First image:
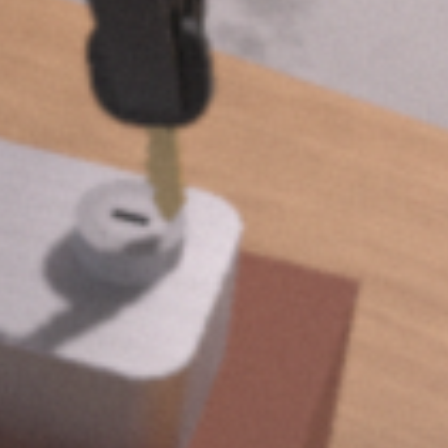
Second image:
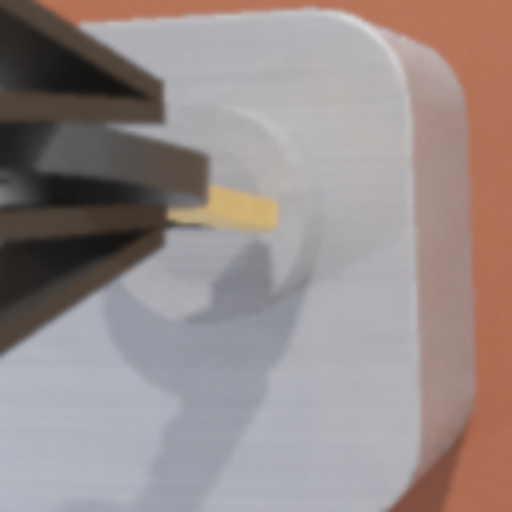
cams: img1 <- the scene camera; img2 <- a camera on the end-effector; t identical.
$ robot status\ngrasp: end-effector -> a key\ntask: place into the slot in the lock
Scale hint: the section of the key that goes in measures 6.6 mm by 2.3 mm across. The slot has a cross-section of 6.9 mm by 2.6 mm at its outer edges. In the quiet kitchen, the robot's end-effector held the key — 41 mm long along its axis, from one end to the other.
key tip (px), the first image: [169, 217]
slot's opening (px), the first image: [130, 217]
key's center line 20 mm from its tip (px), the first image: [156, 119]
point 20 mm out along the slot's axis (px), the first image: [139, 134]
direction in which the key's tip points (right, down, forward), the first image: [0.16, 0.84, 0.52]
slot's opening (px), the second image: [199, 214]
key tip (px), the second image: [263, 219]
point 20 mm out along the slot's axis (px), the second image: [113, 223]
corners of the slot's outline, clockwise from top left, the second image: [164, 201], [234, 199], [235, 227], [165, 229]
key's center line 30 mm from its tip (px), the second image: [44, 170]
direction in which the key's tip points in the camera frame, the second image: [0.40, 0.14, 0.90]
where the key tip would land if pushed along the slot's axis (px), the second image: [273, 218]
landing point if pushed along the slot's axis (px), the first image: [168, 229]
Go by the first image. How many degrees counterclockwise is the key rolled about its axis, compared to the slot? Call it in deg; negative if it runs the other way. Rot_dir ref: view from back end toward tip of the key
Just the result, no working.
-1
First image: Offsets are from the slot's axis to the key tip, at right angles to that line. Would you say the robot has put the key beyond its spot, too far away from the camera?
No
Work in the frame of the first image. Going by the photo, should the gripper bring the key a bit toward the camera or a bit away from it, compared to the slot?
A bit away from the camera, 2.0 mm.
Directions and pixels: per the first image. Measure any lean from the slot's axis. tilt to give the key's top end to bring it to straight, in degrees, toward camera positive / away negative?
+12°
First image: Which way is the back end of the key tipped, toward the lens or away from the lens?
Away from the lens
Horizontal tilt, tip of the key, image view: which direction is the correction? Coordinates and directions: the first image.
Left
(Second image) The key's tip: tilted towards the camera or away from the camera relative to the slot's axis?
towards
